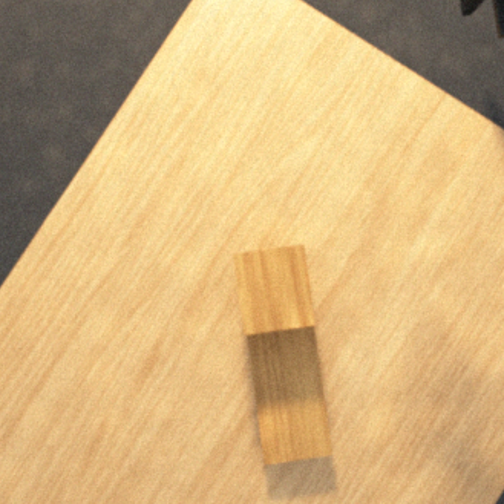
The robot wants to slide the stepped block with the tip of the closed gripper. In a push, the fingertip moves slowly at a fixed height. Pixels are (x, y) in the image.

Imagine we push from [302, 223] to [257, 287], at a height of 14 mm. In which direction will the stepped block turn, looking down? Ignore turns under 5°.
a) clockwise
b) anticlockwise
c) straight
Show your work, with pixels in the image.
In the image, it goes mostly down.
The center of mass is at [280, 328].
The push's line passes left of the center of mass.
Pushing down, left of the center of mass, turns it counterclockwise.
Answer: b
